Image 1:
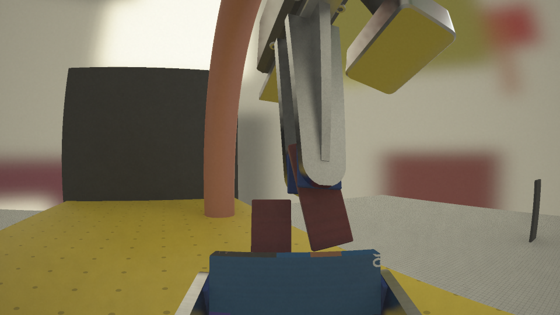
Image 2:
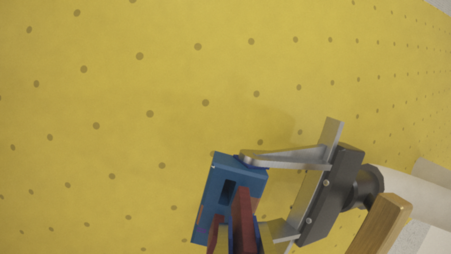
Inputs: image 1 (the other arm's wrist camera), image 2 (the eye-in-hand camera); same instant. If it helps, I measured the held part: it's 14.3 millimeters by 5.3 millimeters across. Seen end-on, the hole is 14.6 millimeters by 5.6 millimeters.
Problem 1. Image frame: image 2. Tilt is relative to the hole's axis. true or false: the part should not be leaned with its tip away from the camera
false
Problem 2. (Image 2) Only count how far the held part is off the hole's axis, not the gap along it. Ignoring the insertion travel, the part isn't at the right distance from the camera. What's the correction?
Bring it closer to the camera.
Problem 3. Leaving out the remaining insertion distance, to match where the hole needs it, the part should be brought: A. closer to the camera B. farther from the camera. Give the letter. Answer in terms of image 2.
A
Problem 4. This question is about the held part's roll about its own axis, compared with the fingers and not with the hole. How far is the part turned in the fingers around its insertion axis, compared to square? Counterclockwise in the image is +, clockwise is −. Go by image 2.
-16°
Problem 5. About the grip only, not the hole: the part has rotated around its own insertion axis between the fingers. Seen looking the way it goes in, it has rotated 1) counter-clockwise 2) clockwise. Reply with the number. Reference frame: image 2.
2
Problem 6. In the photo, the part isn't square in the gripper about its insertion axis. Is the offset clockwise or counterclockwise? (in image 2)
Clockwise
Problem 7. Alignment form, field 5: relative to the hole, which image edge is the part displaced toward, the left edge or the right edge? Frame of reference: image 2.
Right edge
